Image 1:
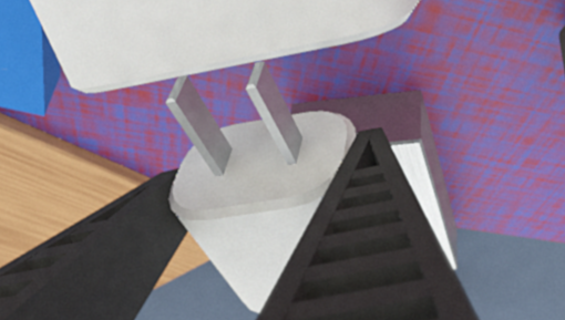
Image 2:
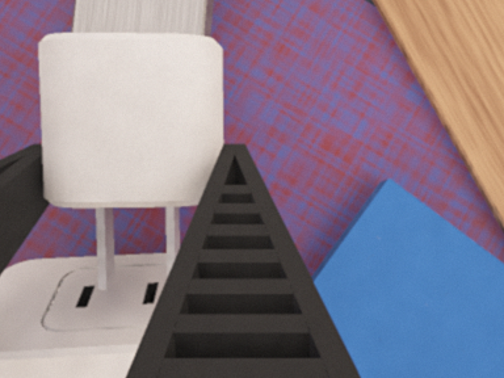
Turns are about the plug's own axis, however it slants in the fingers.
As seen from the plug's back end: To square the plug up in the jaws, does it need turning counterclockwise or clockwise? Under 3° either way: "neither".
clockwise
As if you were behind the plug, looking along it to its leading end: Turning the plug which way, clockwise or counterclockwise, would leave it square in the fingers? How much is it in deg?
clockwise, 4°
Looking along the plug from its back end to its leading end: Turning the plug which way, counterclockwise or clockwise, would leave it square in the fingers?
clockwise
